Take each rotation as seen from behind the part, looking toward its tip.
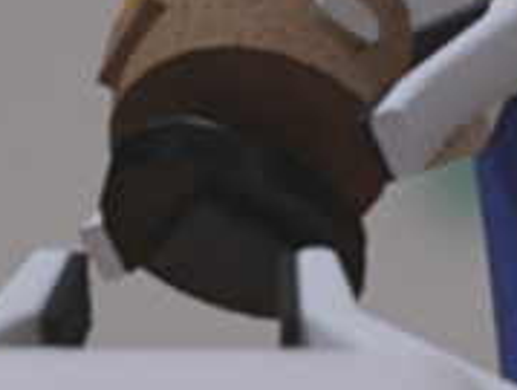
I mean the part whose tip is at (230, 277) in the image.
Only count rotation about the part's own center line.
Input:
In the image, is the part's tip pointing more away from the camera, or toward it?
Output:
toward
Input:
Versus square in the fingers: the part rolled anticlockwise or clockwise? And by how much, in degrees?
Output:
clockwise, 23°
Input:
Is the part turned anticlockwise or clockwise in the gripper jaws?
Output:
clockwise
